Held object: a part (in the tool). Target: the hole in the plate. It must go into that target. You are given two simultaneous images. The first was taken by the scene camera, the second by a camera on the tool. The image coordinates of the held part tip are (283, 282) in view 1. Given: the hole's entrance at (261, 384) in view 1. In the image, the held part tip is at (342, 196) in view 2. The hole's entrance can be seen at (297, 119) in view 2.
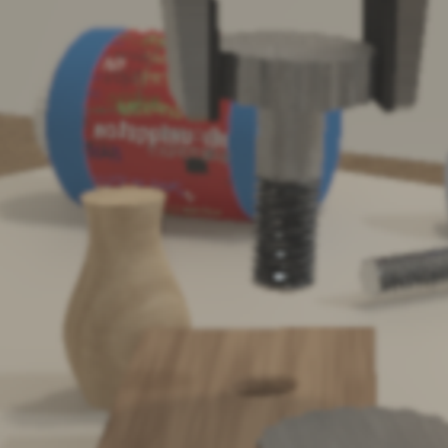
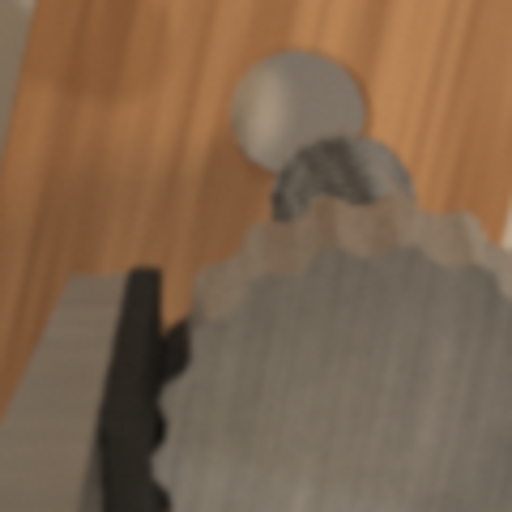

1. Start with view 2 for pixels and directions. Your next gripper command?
Swing the part's rear end 3° to the left and 4° toward the viewer, pivoting on its leading end. Shift the part 4 mm to the left and 1 mm toward the viewer. Then push it straight in.
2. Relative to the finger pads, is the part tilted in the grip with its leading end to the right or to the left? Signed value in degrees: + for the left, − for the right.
3
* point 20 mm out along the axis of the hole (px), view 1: (259, 277)
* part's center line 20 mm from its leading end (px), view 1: (288, 174)
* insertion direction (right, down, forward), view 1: [-0.01, 0.98, 0.21]
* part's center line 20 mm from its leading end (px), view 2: (356, 300)
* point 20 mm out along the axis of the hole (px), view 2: (292, 190)
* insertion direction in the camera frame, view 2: [0.02, -0.13, 0.99]
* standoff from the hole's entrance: 19 mm
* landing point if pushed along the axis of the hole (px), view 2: (341, 128)
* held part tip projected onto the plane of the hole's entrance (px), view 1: (284, 384)
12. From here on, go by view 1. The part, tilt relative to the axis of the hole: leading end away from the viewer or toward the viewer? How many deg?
3° away
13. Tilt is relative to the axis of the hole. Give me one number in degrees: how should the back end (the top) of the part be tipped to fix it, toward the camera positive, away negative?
-3°
